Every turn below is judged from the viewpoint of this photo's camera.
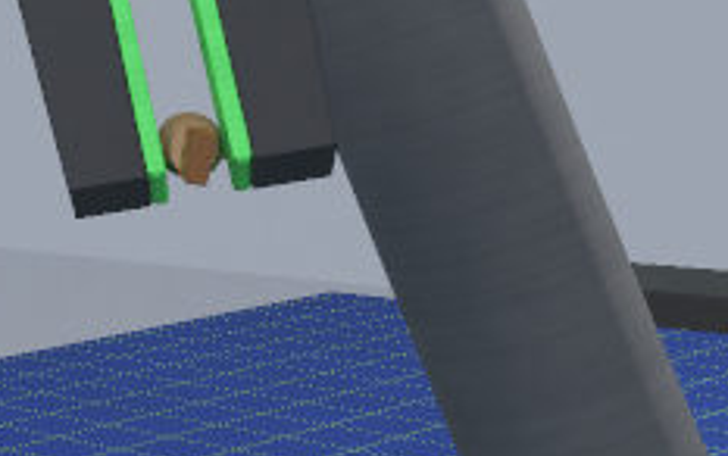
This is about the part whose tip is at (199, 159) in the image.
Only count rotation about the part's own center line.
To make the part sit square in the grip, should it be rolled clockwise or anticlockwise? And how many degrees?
19 degrees anticlockwise
